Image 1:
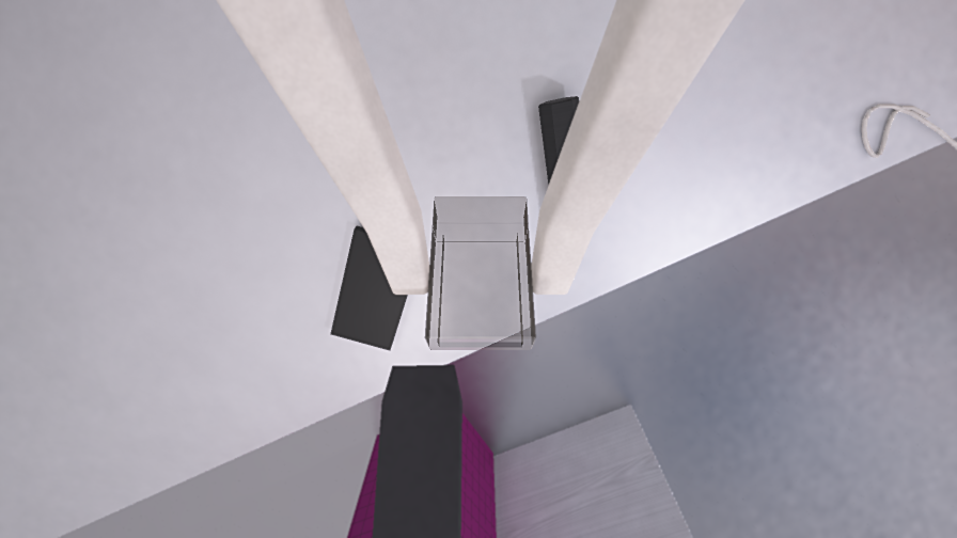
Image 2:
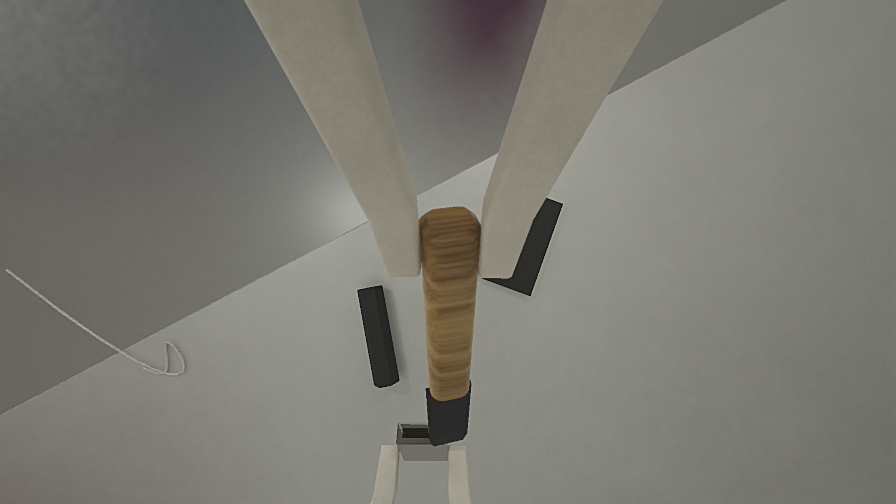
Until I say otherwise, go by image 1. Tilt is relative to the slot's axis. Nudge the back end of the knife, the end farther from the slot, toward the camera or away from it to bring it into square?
Toward the camera
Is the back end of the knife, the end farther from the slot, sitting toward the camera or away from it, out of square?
Away from it
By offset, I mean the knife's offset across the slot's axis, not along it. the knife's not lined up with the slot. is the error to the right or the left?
to the left
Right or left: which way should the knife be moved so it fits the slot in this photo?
right
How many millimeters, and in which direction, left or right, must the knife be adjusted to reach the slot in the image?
13.8 mm, right
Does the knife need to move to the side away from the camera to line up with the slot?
Yes
